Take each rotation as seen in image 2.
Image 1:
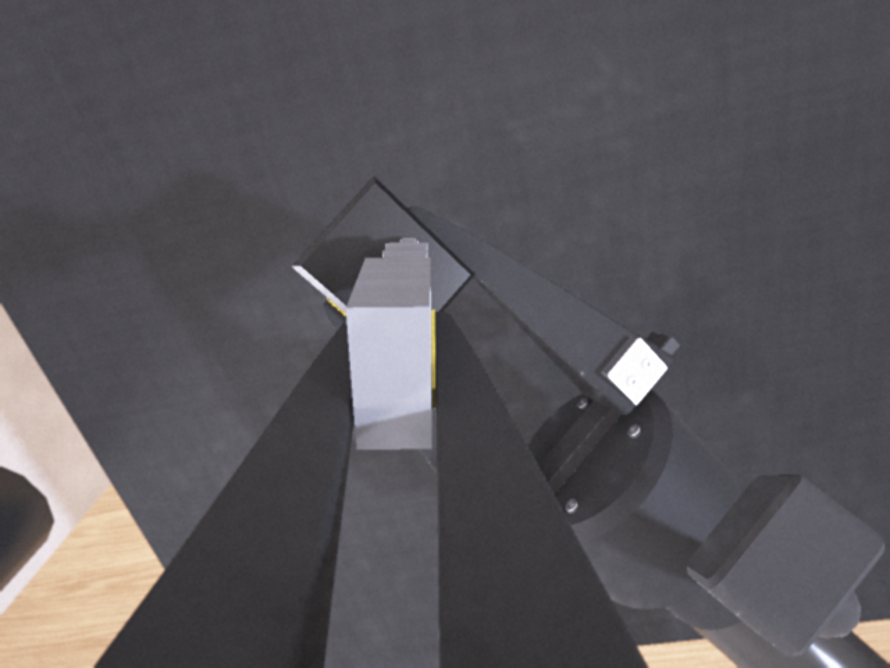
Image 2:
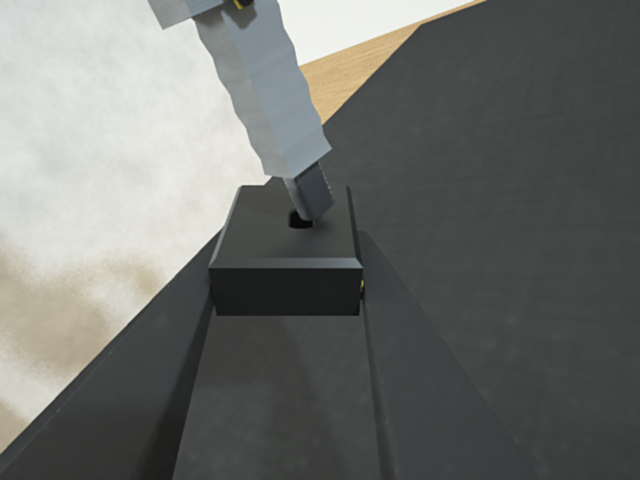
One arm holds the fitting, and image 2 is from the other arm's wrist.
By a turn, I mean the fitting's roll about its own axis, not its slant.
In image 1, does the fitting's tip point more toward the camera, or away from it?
Away
